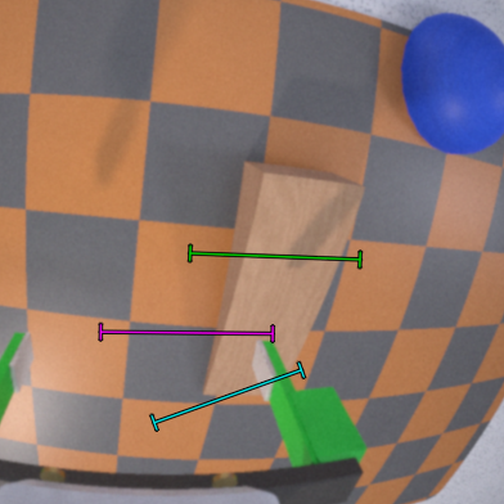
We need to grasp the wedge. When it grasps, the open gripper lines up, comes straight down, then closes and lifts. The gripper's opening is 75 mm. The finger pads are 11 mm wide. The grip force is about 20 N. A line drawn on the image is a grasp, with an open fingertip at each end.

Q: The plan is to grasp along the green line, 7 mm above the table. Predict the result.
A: It's held firmly, and lifts cleanly.
